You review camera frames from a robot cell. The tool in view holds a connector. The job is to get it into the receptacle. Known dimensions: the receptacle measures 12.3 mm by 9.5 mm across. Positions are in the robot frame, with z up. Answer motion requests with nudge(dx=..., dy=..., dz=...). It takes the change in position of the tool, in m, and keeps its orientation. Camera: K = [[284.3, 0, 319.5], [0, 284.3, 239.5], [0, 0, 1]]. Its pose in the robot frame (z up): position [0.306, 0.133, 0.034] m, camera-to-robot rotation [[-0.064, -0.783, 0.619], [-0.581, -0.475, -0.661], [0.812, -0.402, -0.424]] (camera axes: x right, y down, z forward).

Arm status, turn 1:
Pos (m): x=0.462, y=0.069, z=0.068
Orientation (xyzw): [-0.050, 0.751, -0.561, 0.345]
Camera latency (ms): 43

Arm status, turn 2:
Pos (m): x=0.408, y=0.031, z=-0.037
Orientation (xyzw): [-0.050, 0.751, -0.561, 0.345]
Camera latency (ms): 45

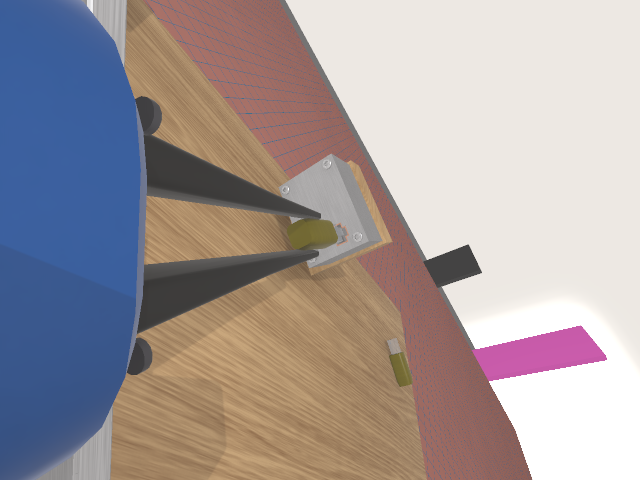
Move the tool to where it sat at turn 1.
nudge(dx=0.054, dy=0.038, dz=0.105)

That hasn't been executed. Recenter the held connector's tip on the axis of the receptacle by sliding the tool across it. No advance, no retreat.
nudge(dx=0.000, dy=0.000, dz=0.000)

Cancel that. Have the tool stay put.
nudge(dx=0.000, dy=0.000, dz=0.000)
